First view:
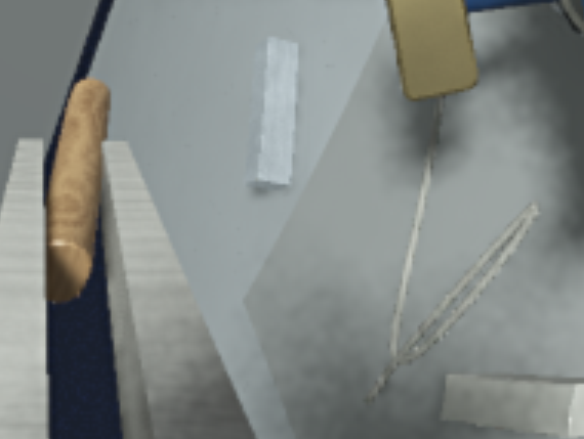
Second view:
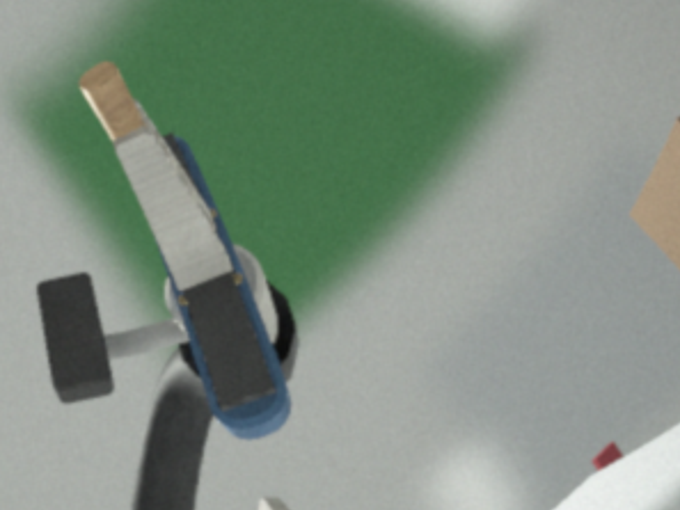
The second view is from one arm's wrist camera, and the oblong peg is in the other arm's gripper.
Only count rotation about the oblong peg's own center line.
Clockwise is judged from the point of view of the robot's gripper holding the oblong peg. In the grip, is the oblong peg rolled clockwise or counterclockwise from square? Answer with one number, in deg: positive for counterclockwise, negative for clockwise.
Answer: -15
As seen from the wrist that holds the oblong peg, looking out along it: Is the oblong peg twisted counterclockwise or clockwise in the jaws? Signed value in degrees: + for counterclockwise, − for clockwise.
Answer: -15
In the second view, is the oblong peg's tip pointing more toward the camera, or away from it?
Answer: Toward
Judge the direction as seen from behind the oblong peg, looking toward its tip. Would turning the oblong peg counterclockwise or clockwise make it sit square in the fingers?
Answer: Counterclockwise
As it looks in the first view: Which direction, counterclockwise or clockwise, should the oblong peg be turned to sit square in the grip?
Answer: Counterclockwise
